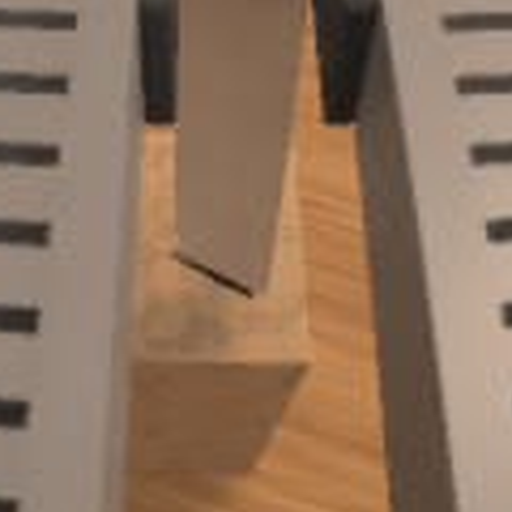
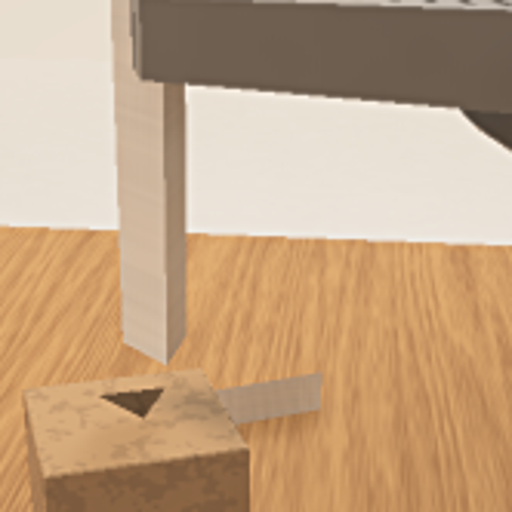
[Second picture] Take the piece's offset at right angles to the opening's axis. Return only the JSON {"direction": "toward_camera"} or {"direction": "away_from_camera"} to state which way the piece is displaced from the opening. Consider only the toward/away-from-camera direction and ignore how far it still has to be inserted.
{"direction": "away_from_camera"}
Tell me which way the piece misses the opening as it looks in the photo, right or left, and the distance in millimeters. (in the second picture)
Right, 5 millimeters
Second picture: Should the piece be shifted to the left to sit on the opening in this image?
Yes
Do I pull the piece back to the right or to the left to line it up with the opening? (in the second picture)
left
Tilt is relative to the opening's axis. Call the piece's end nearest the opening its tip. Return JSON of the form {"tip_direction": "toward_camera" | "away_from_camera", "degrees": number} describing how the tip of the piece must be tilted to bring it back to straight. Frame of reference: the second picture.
{"tip_direction": "toward_camera", "degrees": 4}
